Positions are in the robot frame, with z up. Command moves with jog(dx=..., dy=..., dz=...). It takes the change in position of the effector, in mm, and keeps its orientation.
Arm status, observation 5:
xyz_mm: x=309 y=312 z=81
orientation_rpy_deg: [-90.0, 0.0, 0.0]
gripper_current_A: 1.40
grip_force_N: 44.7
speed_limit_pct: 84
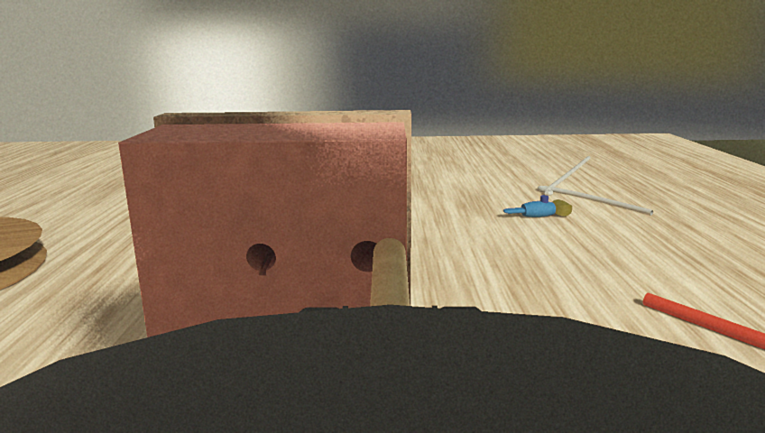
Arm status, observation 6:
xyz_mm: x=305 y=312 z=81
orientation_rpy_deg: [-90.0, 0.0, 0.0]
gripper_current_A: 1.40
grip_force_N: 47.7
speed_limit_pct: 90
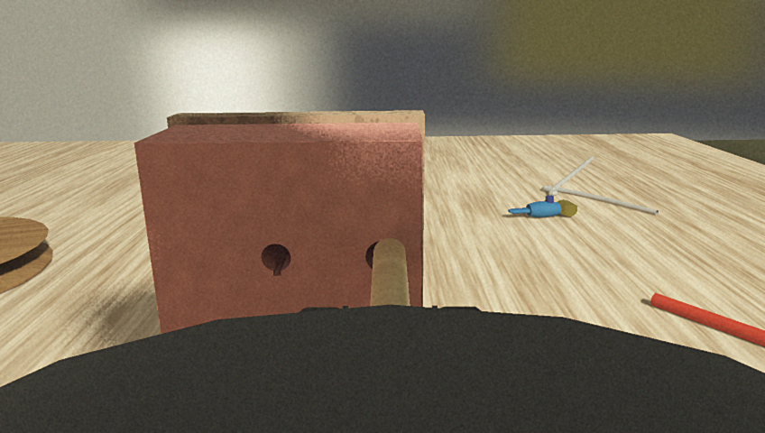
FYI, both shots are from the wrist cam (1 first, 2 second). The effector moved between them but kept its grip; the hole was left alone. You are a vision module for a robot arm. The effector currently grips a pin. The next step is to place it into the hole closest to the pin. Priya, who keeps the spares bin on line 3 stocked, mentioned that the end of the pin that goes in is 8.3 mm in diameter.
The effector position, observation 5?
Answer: x=309 y=312 z=81

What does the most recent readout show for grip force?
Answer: 47.7 N

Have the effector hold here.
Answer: jog(dx=0, dy=0, dz=0)
